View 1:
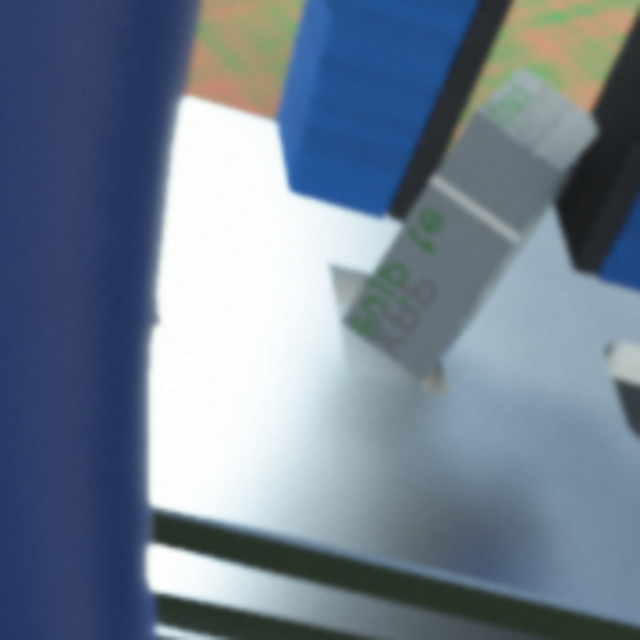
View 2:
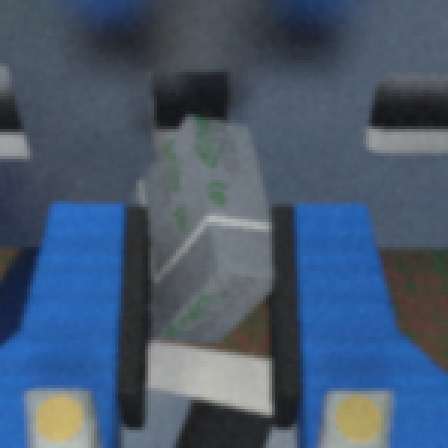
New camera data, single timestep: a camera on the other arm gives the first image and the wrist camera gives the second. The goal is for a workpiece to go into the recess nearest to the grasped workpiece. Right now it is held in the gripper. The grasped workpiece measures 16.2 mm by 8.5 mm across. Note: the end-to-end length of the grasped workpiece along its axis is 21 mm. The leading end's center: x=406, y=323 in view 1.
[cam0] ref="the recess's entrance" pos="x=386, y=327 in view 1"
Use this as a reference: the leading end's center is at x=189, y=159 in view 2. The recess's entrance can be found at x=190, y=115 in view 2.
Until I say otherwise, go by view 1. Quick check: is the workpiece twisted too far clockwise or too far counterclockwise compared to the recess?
clockwise
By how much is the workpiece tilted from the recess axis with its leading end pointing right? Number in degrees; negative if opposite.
-8.3
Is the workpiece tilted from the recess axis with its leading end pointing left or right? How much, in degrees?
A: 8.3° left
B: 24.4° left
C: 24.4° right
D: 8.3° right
A
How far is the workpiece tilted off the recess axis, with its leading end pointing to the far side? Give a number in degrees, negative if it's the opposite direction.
-5.2
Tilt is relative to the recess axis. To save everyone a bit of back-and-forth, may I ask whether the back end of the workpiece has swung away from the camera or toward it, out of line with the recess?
Away
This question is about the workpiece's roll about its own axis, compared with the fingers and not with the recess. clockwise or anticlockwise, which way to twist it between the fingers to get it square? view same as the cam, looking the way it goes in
anticlockwise
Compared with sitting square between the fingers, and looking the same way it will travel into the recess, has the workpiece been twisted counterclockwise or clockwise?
clockwise
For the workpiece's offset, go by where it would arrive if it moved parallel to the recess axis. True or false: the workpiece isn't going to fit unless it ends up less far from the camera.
False
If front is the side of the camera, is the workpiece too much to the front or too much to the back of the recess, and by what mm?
Too much to the front, 4 mm.
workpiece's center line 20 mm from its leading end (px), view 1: x=533, y=132
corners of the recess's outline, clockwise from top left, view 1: x=326, y=260, x=423, y=287, x=449, y=396, x=347, y=370
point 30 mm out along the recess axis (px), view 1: x=523, y=25
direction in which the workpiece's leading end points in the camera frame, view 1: [-0.49, 0.68, 0.55]
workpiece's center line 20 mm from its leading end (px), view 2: x=216, y=298
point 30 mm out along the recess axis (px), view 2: x=186, y=339
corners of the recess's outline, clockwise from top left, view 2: x=148, y=72, x=229, y=72, x=227, y=153, x=154, y=153
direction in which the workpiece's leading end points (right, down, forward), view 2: [-0.17, -0.80, 0.58]
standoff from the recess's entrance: 4 mm
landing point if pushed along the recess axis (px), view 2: x=189, y=136
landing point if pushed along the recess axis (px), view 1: x=391, y=356
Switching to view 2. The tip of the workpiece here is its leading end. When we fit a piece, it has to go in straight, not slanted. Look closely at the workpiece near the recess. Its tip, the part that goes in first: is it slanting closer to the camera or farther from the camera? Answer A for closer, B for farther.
B
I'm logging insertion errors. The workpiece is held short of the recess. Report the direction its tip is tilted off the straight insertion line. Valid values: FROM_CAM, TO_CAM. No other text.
FROM_CAM
